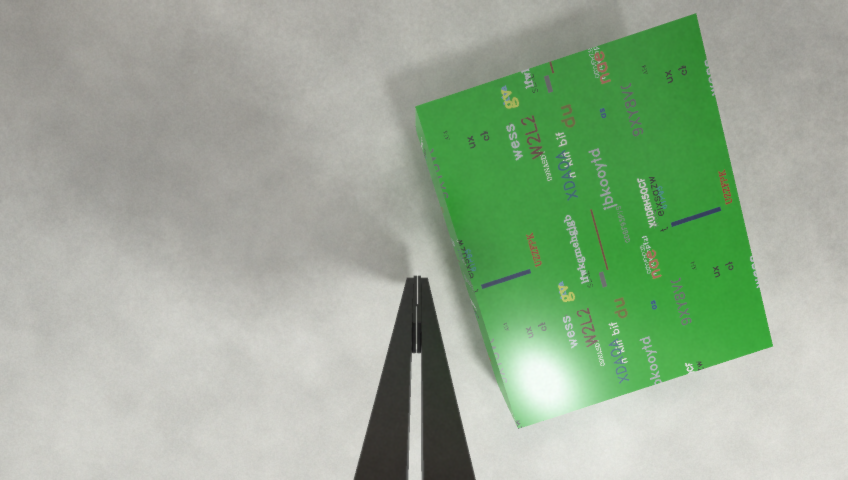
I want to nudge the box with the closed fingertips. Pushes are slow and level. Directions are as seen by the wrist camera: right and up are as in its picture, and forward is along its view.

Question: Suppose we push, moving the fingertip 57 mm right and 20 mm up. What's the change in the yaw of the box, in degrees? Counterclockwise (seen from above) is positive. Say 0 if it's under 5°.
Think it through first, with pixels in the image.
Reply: The push goes from (417, 289) to (553, 242).
In the image, it goes mostly right.
The center of mass is at (581, 230).
The push's line passes through the center of mass.
Pushing right, through the center of mass, slides it with almost no turn.
Answer: 0
